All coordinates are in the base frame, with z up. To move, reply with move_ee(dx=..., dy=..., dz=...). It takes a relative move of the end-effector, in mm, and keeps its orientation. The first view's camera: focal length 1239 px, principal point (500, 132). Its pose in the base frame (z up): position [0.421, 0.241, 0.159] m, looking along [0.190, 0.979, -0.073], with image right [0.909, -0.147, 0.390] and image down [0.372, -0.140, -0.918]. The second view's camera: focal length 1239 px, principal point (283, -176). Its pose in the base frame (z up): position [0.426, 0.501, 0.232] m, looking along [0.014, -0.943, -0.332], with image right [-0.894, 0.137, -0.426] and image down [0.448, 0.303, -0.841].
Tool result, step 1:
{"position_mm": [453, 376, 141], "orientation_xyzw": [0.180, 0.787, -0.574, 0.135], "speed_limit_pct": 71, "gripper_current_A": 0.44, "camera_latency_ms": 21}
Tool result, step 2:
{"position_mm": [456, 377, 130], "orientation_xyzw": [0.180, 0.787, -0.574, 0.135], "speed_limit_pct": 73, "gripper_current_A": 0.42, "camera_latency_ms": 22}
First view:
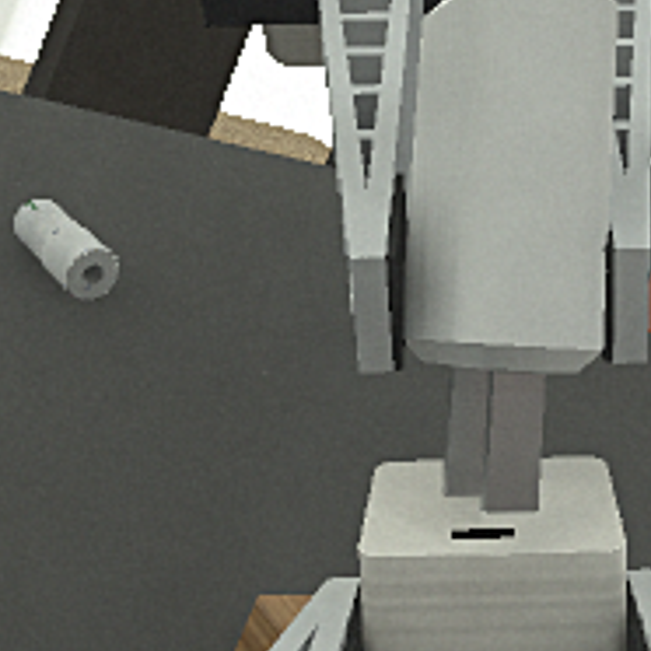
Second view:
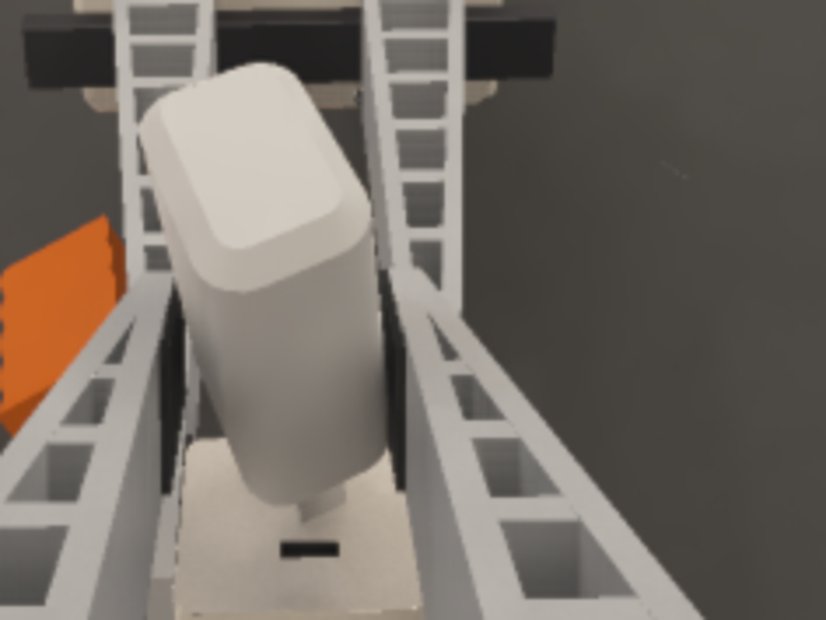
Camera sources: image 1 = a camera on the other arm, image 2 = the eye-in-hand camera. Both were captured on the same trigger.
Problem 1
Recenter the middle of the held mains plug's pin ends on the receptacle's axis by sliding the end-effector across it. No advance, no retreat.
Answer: move_ee(dx=0, dy=4, dz=0)
